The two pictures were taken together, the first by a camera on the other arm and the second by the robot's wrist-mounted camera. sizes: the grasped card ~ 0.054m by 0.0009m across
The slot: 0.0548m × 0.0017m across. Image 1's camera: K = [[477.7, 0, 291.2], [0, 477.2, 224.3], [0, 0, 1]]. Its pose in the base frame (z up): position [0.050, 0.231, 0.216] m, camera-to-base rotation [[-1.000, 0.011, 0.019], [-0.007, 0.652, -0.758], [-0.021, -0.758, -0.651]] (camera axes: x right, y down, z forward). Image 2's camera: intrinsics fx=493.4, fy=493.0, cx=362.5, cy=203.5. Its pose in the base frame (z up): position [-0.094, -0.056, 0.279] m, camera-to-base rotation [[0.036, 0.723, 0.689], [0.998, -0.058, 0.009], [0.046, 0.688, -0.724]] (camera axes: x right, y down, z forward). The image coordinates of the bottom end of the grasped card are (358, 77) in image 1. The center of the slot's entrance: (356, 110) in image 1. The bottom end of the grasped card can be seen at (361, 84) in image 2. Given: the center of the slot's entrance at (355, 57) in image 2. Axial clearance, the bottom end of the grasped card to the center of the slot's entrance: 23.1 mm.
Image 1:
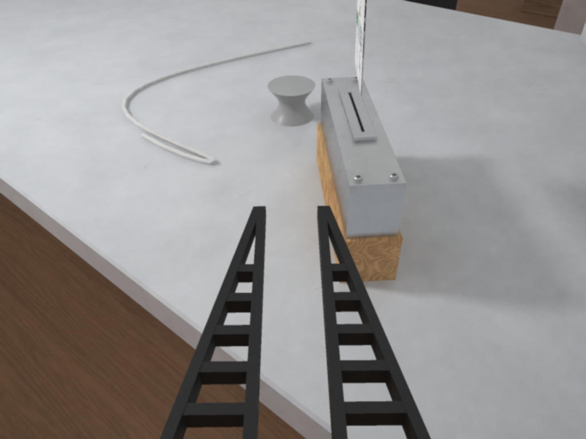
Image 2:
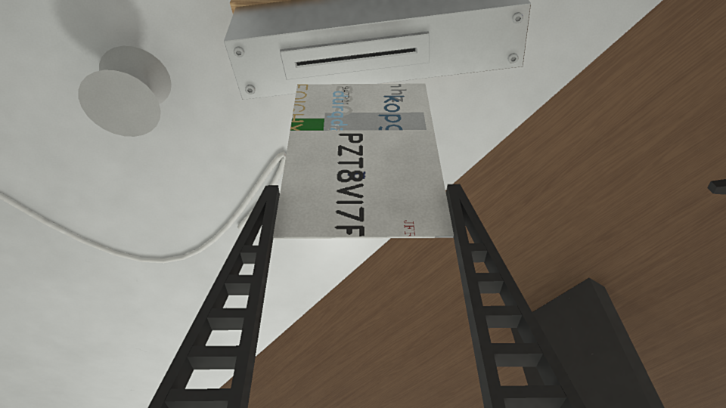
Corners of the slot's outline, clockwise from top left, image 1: (348, 92), (351, 92), (364, 130), (362, 130)
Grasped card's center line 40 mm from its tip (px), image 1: (361, 7)
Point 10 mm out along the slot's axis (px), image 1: (357, 95)
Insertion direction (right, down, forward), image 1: [0.02, 0.76, 0.65]
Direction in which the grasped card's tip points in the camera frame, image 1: [0.04, 0.78, 0.62]
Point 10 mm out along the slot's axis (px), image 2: (356, 68)
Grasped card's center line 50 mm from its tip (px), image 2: (362, 160)
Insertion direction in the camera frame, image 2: [-0.05, -0.69, 0.72]
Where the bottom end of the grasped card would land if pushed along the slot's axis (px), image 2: (359, 58)
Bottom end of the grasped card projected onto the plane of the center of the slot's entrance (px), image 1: (355, 111)
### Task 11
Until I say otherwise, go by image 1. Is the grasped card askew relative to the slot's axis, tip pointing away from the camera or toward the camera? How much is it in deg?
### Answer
Toward, 2 degrees
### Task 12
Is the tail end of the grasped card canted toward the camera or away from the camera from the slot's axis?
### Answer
Away
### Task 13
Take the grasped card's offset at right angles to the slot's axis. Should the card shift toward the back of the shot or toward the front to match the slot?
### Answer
Toward the back
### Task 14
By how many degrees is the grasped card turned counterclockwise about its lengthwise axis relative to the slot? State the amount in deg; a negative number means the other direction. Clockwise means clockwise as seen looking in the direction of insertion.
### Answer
-6
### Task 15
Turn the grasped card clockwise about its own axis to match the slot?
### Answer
No
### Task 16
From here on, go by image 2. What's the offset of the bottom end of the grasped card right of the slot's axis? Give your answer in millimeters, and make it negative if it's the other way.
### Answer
1
